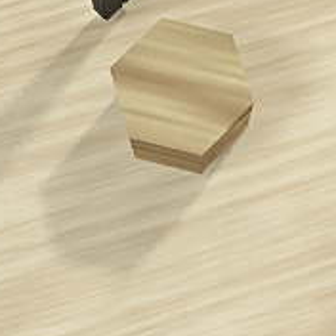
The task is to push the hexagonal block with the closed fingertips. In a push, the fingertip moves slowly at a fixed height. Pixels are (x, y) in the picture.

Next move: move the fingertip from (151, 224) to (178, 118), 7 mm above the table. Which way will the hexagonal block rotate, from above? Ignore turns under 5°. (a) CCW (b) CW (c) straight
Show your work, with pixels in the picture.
In the picture, it goes mostly up.
The center of mass is at (181, 98). Projected to the push's height, it's at (182, 105).
The push's line passes through the center of mass.
Pushing up, through the center of mass, slides it with almost no turn.
Answer: c
